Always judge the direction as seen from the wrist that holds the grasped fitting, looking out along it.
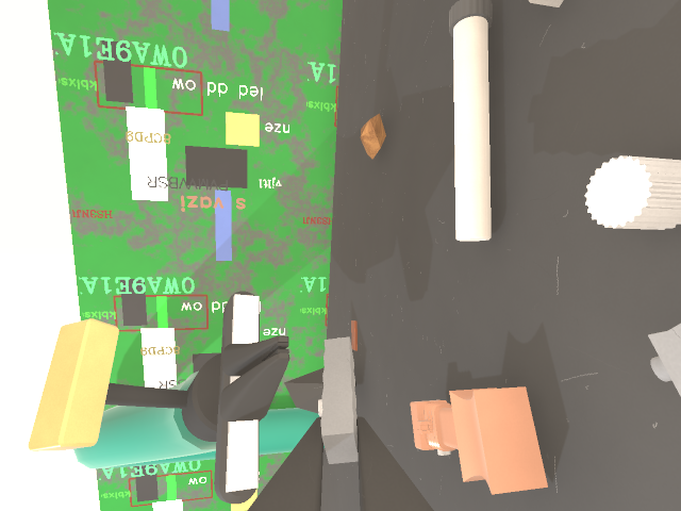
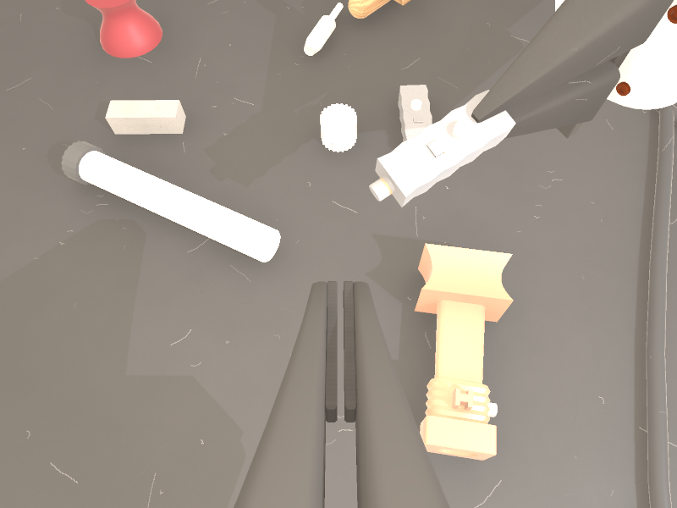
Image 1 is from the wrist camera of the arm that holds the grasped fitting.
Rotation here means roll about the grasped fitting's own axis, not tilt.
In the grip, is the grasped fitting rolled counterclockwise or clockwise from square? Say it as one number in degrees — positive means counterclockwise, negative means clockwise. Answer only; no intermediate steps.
+8
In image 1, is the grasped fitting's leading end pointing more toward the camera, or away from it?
away
